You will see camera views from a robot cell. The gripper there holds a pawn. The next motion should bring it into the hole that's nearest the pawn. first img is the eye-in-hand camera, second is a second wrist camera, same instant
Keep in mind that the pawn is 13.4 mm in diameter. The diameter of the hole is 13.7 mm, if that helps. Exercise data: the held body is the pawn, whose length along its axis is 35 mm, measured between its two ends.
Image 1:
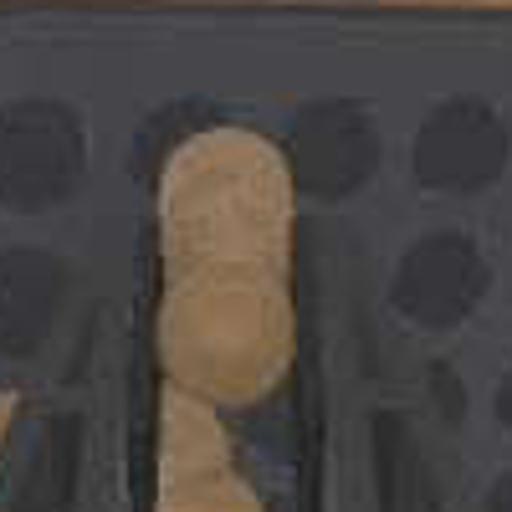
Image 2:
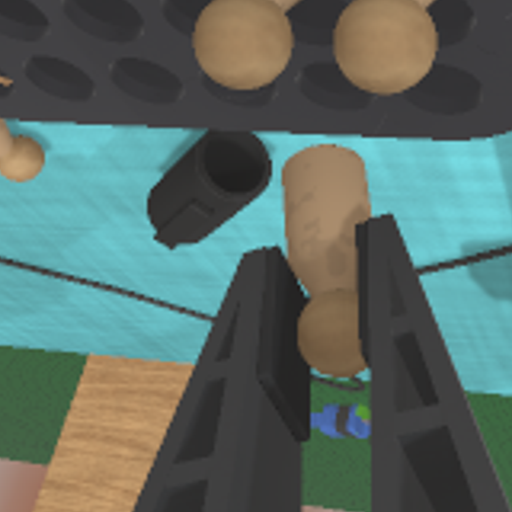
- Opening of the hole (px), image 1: x=186, y=153
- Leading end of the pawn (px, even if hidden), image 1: x=225, y=185
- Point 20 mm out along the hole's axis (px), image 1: x=243, y=222
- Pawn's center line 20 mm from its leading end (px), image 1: x=226, y=282
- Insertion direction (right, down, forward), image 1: [-0.33, -0.28, 0.90]
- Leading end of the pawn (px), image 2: x=323, y=169
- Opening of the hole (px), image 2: x=336, y=87
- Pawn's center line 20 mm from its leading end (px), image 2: x=334, y=277
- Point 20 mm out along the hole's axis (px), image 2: x=311, y=190
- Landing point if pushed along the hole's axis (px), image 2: x=340, y=94
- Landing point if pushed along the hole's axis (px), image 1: x=185, y=137
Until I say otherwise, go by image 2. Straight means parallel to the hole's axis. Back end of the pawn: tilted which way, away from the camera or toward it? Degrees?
Toward the camera, 11°
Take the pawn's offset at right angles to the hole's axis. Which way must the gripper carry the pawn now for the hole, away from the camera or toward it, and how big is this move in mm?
Toward the camera, 1.7 mm.
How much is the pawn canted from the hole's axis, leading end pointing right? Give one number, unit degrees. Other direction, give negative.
-15
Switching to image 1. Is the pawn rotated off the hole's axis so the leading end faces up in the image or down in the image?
Up
